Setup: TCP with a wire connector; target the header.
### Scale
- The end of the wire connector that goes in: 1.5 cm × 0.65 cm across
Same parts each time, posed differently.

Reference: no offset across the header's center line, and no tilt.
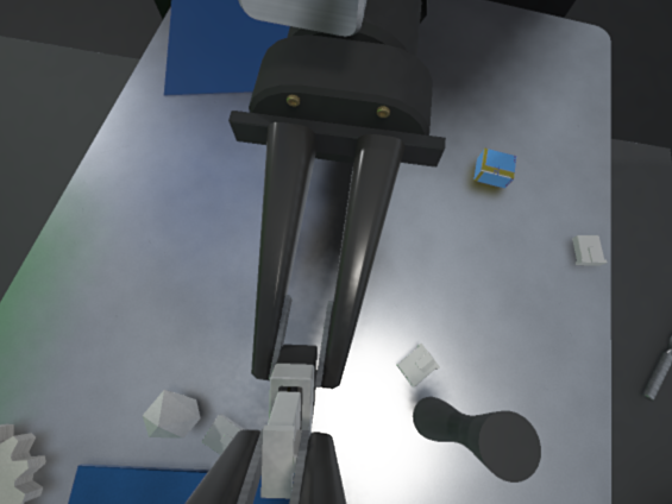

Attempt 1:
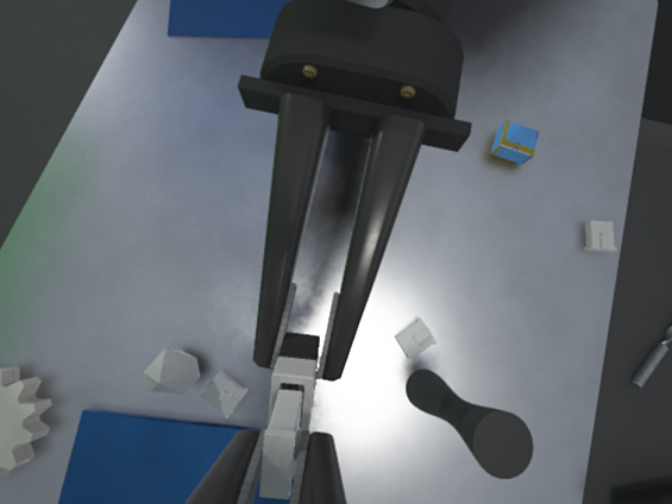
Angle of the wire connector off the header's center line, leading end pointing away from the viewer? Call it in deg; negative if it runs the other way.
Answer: 3
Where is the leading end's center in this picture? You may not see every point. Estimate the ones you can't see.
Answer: [288, 414]

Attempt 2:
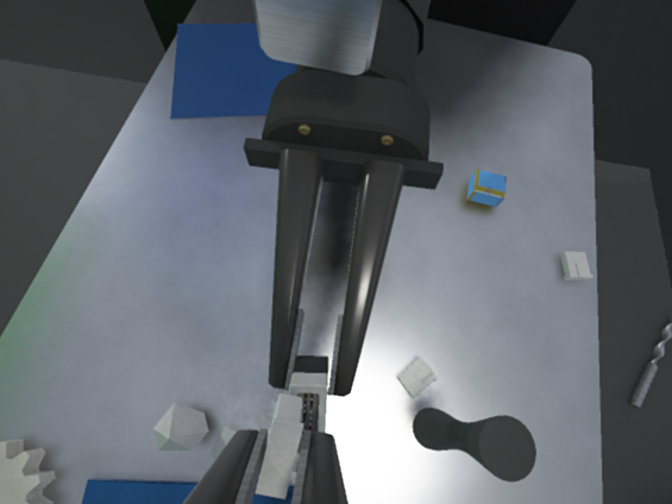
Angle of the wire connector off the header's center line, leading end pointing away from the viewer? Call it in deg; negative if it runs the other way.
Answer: 5
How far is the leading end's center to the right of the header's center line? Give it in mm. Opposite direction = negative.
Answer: -6
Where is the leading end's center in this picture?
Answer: [284, 421]

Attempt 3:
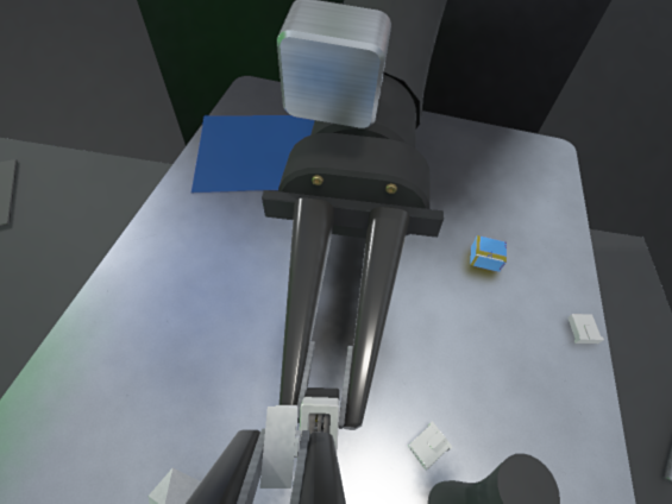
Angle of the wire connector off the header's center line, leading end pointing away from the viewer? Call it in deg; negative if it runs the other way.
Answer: 11
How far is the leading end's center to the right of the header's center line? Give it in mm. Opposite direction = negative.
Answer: -10
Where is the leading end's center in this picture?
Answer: [284, 435]

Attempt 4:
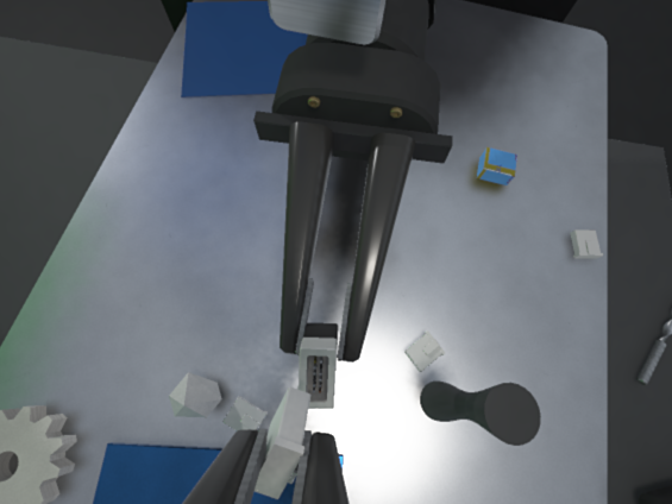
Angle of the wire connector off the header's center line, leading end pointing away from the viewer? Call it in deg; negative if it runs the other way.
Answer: -16
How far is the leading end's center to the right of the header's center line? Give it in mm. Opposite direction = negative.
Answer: -6
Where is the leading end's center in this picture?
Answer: [290, 408]

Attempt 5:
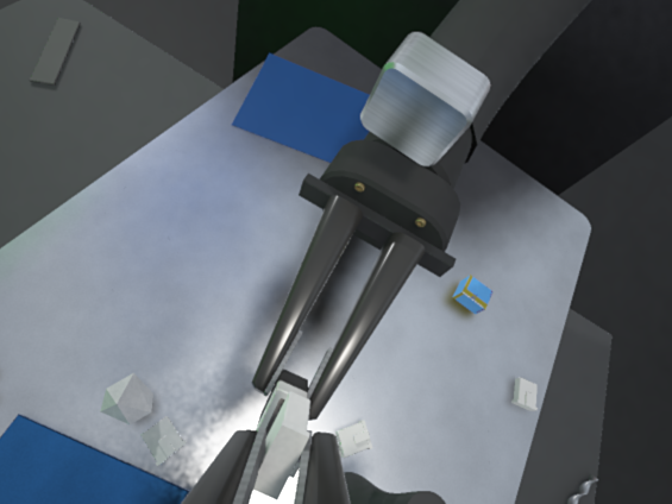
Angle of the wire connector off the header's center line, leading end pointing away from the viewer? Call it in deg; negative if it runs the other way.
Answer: -7
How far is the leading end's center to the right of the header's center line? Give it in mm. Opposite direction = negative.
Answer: 3
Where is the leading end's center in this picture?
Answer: [288, 419]

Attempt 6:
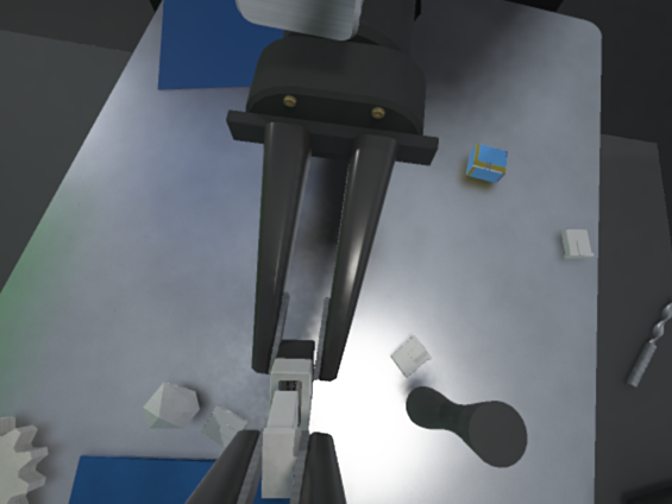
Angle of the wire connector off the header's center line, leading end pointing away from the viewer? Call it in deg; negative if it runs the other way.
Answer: -2
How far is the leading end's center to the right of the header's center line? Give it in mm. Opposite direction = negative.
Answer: 0
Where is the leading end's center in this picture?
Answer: [286, 415]

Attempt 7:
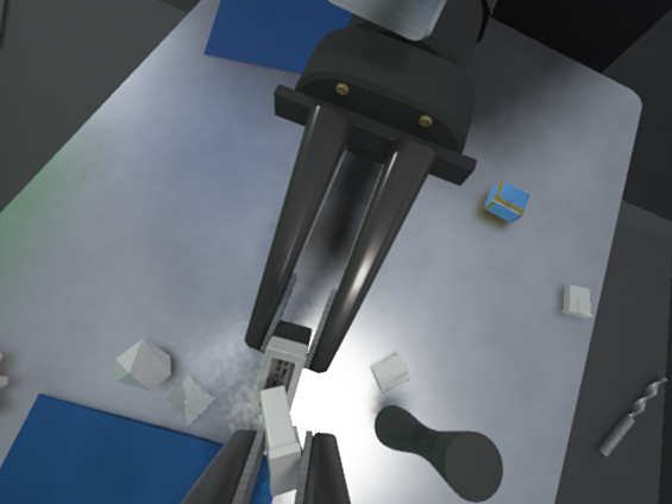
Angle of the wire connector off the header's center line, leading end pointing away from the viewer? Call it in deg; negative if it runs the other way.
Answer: -20
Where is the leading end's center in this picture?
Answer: [273, 405]
